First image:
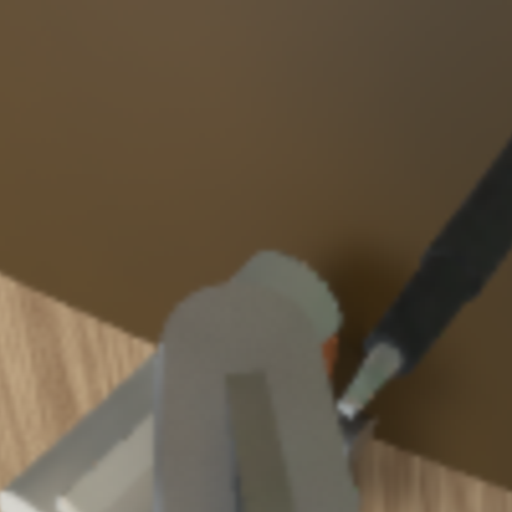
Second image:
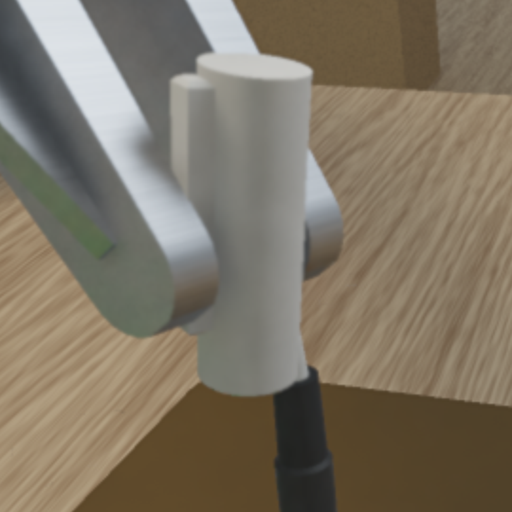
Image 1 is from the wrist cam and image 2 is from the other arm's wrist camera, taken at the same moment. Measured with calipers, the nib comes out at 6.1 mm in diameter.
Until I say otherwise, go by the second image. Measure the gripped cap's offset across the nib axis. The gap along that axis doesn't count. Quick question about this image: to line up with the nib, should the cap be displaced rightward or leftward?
It should be displaced rightward.
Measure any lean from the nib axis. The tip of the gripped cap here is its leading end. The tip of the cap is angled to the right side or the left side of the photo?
It is angled to the left side.
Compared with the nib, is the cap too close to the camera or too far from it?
Too close
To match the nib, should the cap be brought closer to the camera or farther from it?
Farther
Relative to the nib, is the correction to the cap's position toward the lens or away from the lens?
Away from the lens
